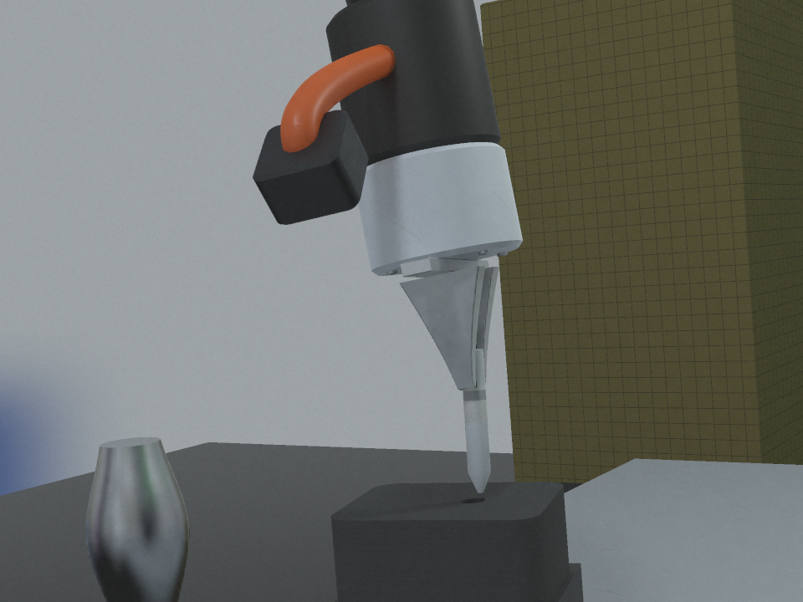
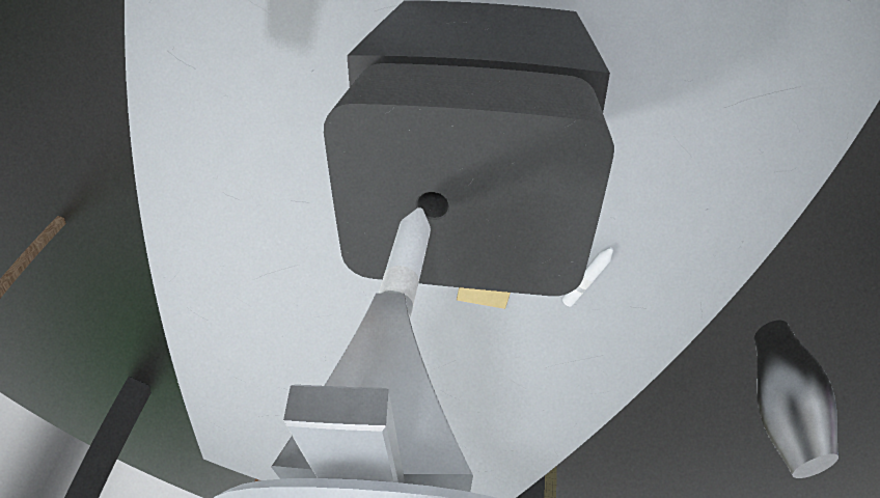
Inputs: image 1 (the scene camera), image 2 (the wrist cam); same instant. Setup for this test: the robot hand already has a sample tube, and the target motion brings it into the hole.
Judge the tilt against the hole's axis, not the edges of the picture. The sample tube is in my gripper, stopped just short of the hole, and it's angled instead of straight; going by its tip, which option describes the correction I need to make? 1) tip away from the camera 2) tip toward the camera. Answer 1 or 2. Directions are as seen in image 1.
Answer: 1
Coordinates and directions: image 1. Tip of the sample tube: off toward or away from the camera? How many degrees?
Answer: Toward, 2.4°
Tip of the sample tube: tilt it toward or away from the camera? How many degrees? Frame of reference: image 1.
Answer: Away, 2.4°
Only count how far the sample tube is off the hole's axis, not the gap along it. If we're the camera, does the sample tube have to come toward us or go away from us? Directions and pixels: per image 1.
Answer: away from us
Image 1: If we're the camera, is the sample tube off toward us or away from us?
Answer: toward us
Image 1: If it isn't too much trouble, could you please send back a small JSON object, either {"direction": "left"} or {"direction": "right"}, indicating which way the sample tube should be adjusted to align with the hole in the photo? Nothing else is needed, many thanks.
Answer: {"direction": "left"}
